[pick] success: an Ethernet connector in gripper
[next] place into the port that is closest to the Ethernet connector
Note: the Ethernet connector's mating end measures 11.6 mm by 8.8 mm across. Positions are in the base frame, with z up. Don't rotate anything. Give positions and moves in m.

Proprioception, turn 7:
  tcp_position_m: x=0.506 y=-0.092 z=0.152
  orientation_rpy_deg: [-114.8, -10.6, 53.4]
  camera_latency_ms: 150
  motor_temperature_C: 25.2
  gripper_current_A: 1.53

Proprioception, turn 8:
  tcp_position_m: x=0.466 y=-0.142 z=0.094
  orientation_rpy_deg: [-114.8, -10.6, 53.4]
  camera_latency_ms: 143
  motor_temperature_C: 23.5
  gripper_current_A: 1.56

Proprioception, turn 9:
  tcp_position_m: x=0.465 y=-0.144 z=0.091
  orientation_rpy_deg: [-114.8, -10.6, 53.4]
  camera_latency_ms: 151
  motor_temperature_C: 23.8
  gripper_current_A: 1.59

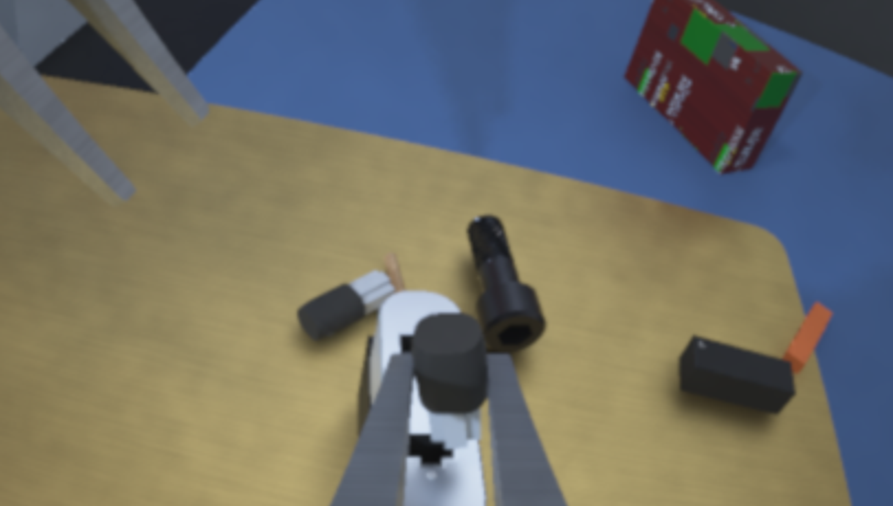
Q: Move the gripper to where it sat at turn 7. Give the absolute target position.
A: x=0.506 y=-0.092 z=0.152

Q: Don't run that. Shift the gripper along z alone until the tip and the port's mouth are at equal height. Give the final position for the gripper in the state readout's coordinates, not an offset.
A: x=0.465 y=-0.144 z=0.080
